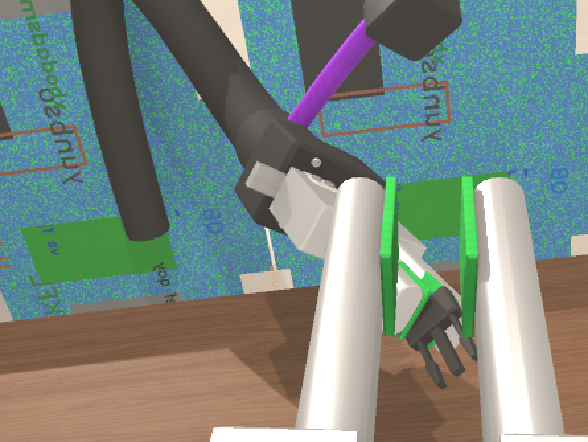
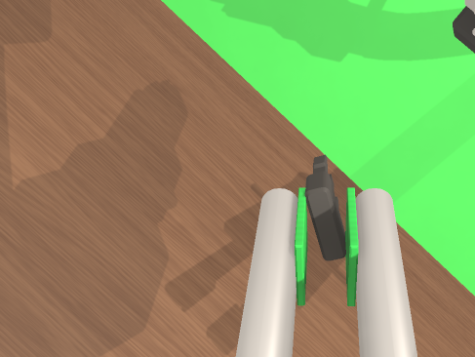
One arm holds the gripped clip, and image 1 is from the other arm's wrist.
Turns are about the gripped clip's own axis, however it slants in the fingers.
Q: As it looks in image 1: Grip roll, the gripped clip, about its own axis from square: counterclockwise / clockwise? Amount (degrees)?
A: 15° clockwise
